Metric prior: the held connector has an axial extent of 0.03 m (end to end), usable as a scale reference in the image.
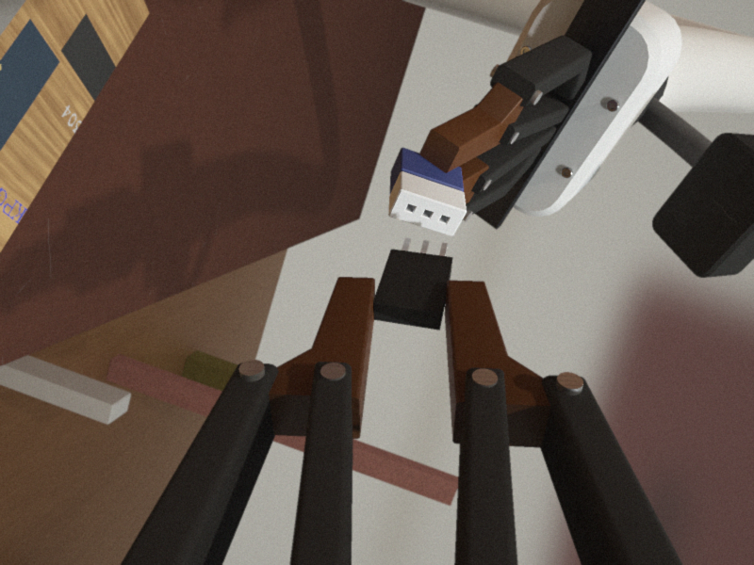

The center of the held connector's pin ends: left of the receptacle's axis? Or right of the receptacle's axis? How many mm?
0.5 mm left

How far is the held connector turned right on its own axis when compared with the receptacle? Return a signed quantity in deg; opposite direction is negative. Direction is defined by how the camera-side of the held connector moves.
-20

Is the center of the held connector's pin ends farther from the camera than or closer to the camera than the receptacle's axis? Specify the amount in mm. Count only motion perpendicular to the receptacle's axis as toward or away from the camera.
4.0 mm farther

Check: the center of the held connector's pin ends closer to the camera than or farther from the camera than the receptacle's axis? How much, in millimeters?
4.0 mm farther
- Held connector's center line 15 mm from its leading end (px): (417, 277)

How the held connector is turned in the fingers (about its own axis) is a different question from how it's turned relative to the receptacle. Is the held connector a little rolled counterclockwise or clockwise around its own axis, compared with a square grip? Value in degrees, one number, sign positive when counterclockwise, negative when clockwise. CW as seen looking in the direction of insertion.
-1

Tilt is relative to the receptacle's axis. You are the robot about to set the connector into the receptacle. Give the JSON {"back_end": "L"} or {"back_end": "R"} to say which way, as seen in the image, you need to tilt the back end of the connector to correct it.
{"back_end": "R"}
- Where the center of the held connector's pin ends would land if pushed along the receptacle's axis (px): (425, 225)
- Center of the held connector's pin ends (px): (426, 242)
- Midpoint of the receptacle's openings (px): (427, 214)

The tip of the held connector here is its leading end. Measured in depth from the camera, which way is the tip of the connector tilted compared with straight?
Away from the camera

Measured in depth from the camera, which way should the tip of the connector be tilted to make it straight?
Toward the camera
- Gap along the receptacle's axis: 7.6 mm
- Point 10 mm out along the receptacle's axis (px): (428, 236)
